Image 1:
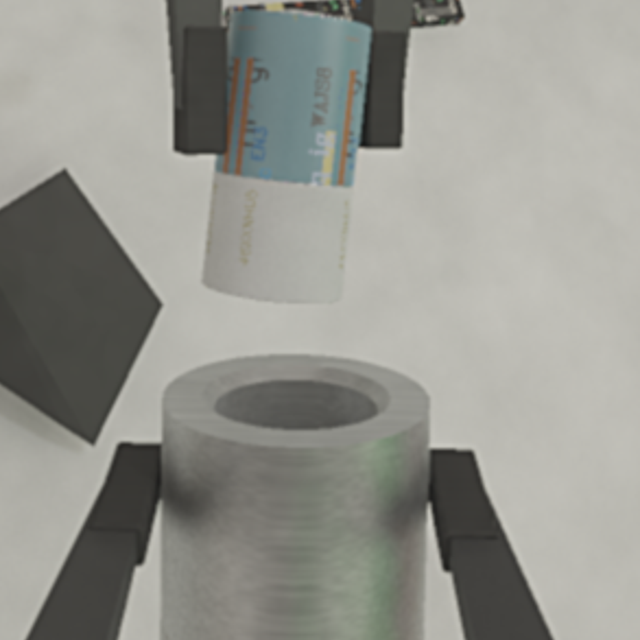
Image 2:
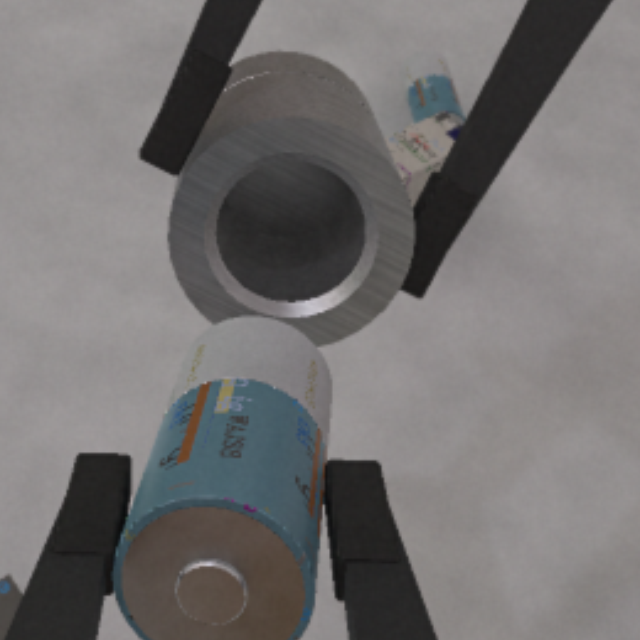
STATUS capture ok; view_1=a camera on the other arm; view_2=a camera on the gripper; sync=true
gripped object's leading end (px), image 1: (271, 290)
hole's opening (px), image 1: (296, 394)
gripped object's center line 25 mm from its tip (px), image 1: (286, 155)
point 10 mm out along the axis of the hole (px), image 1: (297, 333)
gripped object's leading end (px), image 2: (255, 385)
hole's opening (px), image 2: (291, 236)
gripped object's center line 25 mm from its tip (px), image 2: (237, 472)
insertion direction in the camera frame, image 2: [0.00, -0.22, 0.98]
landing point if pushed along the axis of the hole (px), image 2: (255, 354)
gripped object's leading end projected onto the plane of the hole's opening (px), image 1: (270, 351)
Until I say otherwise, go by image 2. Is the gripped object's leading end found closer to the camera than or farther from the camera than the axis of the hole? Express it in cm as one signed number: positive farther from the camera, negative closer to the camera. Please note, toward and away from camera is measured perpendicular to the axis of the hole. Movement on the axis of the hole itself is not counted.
2.19
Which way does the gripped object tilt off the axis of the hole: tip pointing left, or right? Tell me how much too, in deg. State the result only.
6.8° right
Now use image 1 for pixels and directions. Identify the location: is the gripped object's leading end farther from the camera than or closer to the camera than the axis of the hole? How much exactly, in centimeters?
2.27 cm farther
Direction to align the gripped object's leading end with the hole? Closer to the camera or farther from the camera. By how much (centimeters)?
2.27 cm closer
